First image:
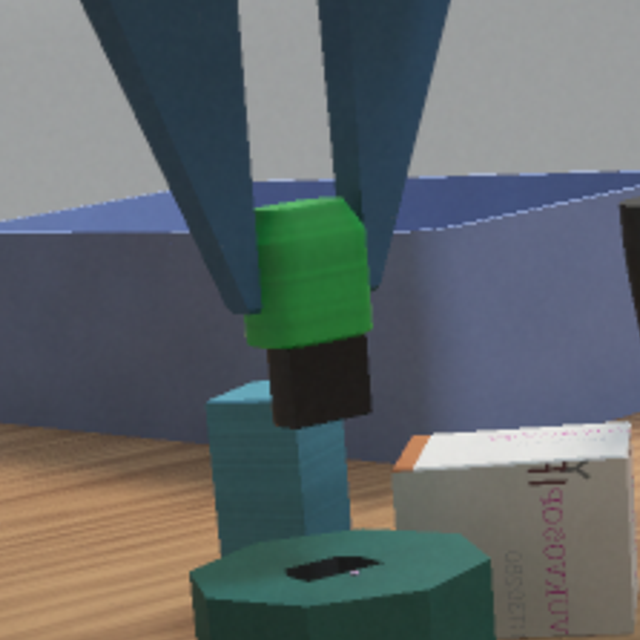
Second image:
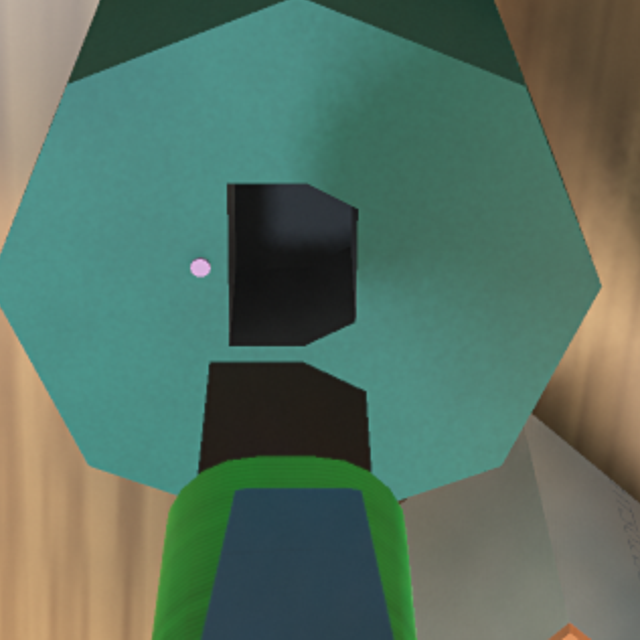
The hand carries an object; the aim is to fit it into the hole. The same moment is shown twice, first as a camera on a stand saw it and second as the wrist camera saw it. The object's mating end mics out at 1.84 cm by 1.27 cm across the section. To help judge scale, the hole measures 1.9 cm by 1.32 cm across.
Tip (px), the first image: (316, 418)
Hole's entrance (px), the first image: (328, 567)
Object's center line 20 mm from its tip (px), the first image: (308, 318)
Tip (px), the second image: (288, 455)
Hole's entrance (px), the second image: (292, 266)
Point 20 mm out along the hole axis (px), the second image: (291, 378)
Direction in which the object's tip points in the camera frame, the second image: [-0.01, -0.35, 0.94]
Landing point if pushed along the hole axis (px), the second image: (291, 267)
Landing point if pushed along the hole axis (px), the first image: (329, 567)

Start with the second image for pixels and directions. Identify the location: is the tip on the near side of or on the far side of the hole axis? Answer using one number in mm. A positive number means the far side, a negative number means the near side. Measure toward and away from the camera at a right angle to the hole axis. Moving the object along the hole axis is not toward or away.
0.1

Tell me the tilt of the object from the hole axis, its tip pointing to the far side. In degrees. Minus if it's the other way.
0
